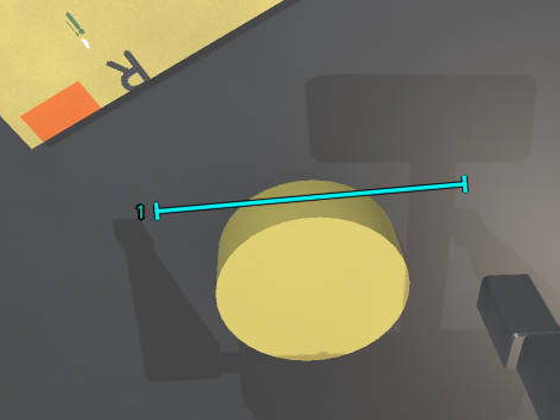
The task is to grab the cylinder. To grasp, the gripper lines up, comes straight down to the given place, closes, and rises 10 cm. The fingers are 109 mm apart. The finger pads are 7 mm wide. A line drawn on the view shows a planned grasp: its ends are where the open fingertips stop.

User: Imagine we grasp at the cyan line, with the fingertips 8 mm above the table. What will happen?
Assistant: It slips out as the fingers close.
